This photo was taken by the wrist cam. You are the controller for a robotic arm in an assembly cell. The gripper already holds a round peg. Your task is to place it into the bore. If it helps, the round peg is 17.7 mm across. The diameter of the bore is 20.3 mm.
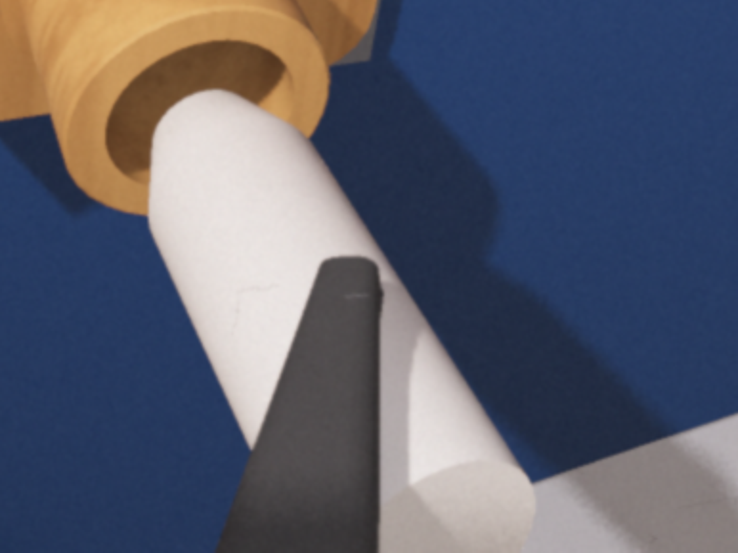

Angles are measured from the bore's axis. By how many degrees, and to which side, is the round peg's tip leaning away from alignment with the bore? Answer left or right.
3.9 degrees, left
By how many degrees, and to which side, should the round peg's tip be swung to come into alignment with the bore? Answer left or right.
3.9 degrees, right
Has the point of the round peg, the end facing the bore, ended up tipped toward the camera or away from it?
Away from it
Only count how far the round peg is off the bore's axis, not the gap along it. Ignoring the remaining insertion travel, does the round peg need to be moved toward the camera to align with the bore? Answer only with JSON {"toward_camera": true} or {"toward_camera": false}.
{"toward_camera": true}
